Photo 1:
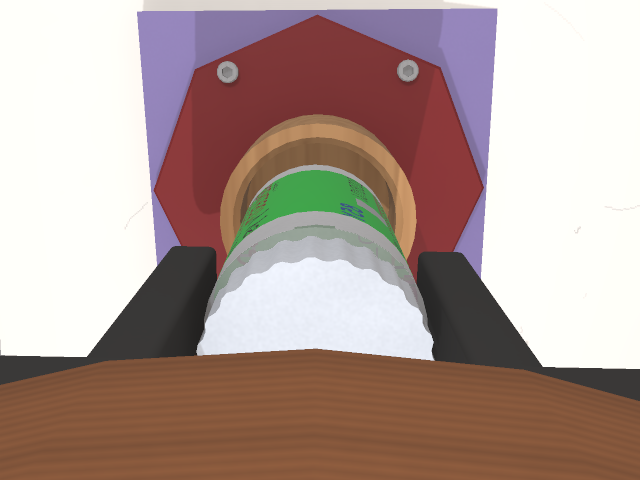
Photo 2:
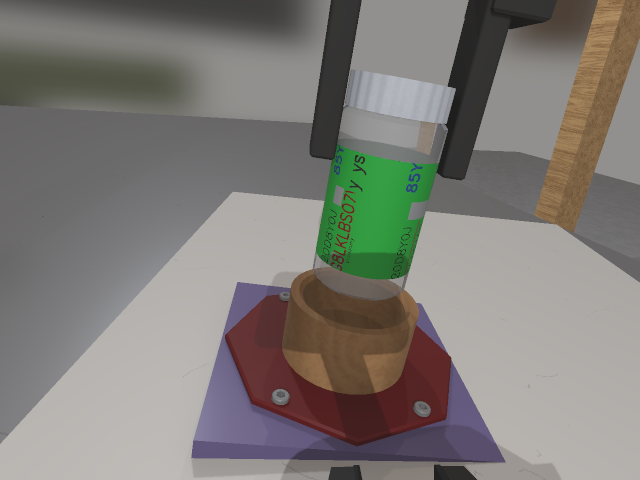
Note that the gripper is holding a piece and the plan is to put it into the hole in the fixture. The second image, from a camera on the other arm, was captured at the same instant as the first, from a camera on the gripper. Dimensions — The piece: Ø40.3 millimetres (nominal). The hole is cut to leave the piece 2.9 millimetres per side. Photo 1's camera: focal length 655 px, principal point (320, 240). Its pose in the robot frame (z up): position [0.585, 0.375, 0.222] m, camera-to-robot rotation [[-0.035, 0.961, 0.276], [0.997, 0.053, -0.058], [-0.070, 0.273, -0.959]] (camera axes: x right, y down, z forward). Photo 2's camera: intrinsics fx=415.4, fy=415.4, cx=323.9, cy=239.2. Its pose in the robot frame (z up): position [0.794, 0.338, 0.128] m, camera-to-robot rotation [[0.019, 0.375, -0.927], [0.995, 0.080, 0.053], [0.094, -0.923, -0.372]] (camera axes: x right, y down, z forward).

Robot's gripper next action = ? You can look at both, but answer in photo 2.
It's lined up and straight, so push it straight in.
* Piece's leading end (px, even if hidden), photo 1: (315, 235)
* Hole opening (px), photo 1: (318, 222)
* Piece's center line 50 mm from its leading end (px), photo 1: (315, 300)
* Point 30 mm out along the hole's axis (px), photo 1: (318, 252)
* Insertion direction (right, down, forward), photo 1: [0.00, -0.27, 0.96]
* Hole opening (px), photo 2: (354, 296)
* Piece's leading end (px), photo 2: (357, 278)
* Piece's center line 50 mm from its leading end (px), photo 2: (383, 165)
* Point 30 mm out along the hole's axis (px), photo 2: (368, 234)
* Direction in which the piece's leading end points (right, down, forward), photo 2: [-0.17, 0.92, 0.36]
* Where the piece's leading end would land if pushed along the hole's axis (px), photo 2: (353, 297)
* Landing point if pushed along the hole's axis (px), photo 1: (315, 226)
